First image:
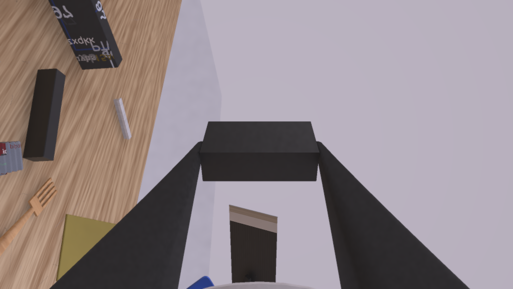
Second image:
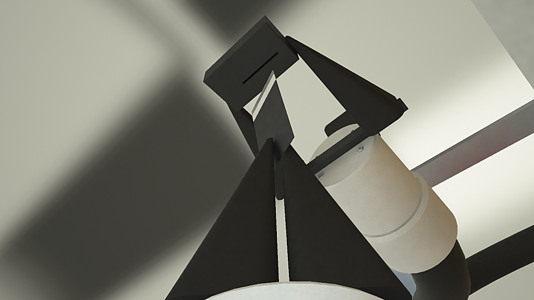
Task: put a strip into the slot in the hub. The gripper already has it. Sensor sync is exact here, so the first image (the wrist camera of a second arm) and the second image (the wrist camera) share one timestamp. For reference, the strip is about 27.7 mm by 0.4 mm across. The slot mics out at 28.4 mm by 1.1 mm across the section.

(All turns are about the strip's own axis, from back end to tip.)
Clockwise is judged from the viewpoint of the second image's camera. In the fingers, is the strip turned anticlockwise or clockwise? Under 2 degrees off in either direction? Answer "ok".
Clockwise
